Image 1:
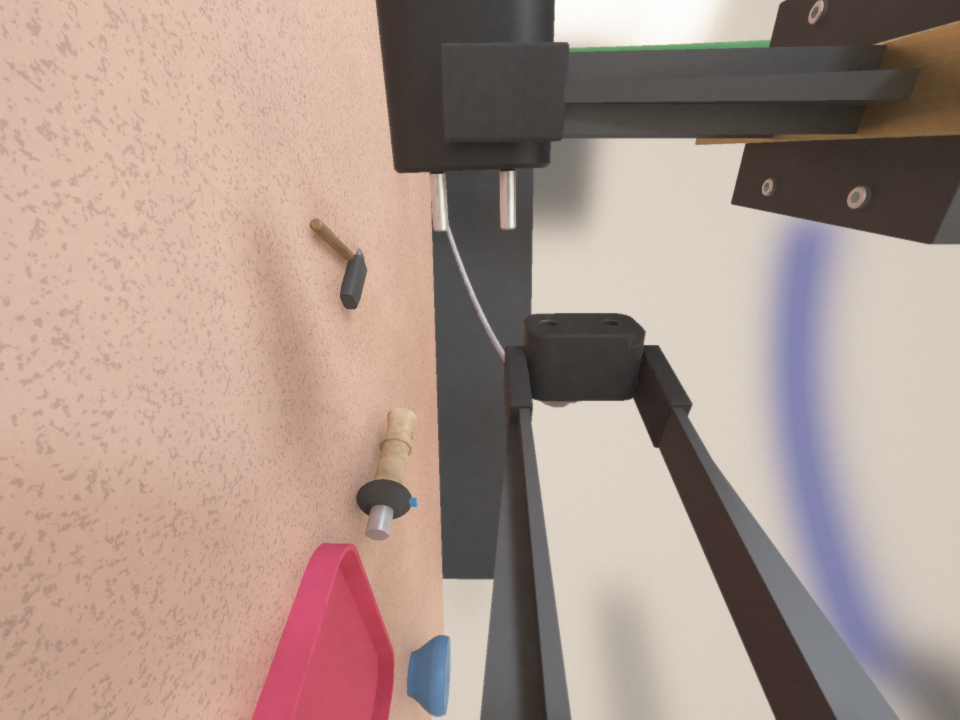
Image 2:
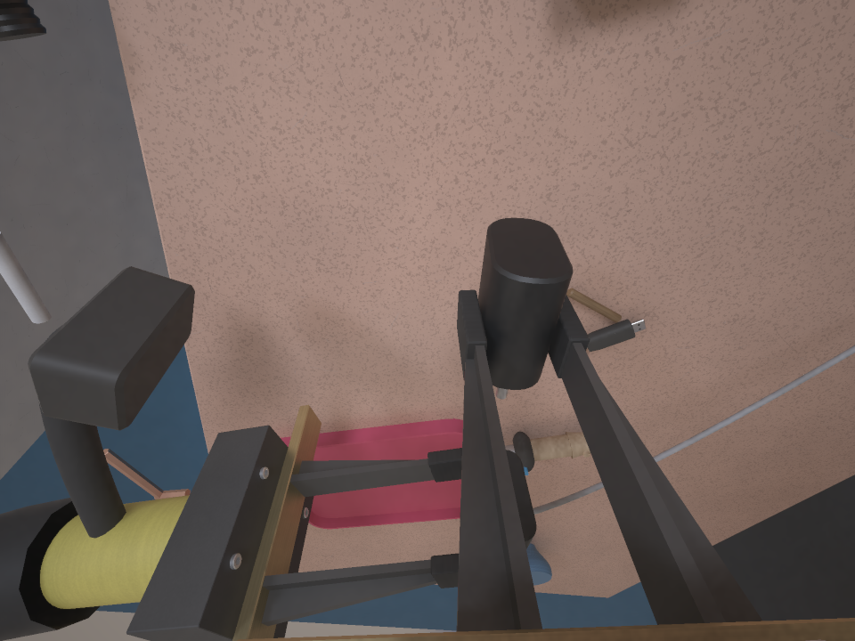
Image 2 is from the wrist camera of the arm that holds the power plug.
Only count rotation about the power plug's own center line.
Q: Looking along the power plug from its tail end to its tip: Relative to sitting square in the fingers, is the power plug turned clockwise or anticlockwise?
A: Clockwise
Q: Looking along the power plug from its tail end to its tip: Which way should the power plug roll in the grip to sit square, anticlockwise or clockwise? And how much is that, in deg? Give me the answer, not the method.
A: Anticlockwise, 5 deg
